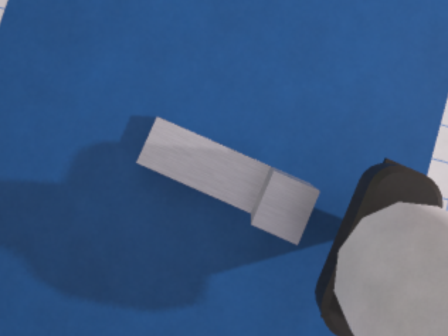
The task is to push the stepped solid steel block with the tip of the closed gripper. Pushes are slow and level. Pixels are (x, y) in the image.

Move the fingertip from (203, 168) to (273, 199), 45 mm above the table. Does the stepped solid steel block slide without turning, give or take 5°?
Yes.
